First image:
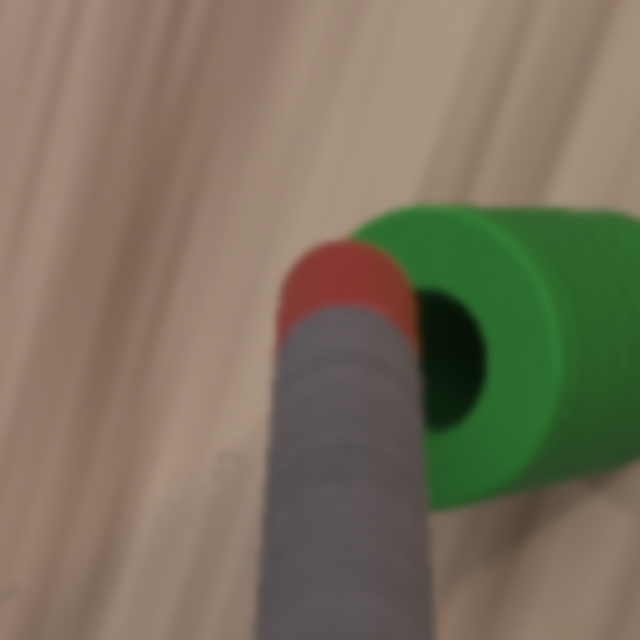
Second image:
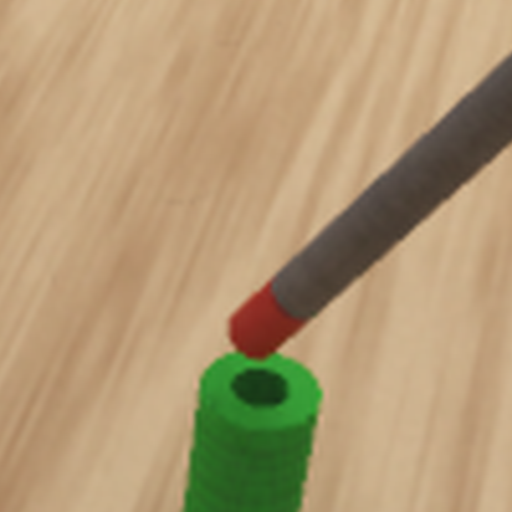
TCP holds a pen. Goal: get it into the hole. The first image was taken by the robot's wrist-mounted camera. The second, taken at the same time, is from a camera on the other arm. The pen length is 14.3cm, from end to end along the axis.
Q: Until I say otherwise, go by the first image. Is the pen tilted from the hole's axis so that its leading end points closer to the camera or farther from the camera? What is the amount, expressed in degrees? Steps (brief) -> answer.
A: Leading end at (346, 307)
30 mm back along its center line: (345, 474)
If it were straight, that would be at (125, 320)
The difference has a component of 171.5 px closer to the camera
At about 15.01 px/mm, that's 171.5 / 15.01 = 11.4 mm
Its rear end leans asin(11.4 / 30) = 22° that way, so its leading end points farther from the camera
=> Farther, 22°

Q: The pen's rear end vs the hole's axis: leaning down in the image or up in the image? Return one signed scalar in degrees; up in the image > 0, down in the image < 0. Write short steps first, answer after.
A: Leading end at (346, 307)
30 mm back along its center line: (345, 474)
If it were straight, that would be at (125, 320)
The difference has a component of 171.7 px down in the image
At about 18.21 px/mm, that's 171.7 / 18.21 = 9.4 mm
Its rear end leans asin(9.4 / 30) = 18° that way, so its leading end points up in the image
=> -18

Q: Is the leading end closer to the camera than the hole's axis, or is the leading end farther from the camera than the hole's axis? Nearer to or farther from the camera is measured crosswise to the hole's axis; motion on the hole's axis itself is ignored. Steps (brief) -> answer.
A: The first image: leading end at (346, 307), hole at (424, 362)
The second image: leading end at (247, 338), hole at (260, 387)
Let g be the gap along the axis, d the offset away from the first image's camera, and s the offset downward in the first image
s ≈ -4.0 mm
In the first image it looks 5.0 mm out along the axis: 0.4 g + 0.91 d + 0.03 s = 5.0
In the second image it looks 7.7 mm out along the axis: 0.76 g - 0.24 d - 0.61 s = 7.7
Solving: g = 7.6 mm, d = 2.3 mm
=> Farther
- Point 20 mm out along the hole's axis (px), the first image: (300, 376)
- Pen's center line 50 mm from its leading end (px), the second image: (435, 167)
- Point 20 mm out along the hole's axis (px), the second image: (275, 294)
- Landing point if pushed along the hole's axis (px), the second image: (242, 373)
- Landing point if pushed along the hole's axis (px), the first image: (392, 304)

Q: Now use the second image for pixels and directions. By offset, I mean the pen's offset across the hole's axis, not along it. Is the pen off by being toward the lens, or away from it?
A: Away from the lens, 3.0 mm.
